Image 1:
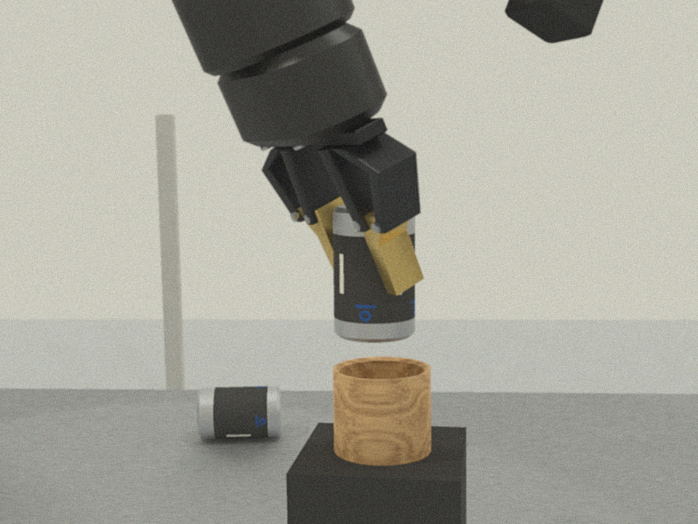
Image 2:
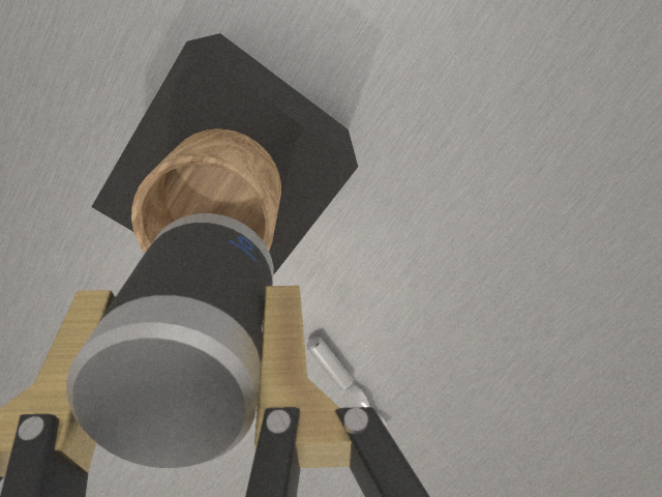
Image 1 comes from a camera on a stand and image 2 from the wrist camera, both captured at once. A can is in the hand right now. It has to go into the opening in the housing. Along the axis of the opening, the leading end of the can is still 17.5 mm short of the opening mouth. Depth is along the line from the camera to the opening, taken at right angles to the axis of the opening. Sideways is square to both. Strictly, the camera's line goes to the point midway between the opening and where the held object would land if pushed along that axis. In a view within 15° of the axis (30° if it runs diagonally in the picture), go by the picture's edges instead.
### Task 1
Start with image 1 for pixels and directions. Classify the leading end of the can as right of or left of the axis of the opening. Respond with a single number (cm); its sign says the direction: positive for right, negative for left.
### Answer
-0.3

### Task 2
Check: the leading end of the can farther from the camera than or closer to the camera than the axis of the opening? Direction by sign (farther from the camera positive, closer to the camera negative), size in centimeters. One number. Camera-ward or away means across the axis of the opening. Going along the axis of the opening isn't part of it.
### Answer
-0.8

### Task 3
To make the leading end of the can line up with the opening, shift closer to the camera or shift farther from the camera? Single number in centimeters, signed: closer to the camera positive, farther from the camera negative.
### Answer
-0.8

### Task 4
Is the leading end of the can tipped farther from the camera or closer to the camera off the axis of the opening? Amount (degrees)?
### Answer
1° farther
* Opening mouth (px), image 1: (381, 367)
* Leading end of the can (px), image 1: (374, 334)
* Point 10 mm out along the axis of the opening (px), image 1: (381, 346)
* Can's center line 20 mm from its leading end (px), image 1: (374, 291)
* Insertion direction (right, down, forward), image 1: [0.02, 0.99, 0.12]
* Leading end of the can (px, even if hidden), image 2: (212, 268)
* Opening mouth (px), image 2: (203, 225)
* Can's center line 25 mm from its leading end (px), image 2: (195, 313)
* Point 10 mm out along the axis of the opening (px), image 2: (196, 237)
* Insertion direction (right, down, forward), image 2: [-0.03, -0.43, 0.90]
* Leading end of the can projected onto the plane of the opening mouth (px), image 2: (222, 243)
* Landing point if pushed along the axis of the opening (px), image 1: (375, 372)
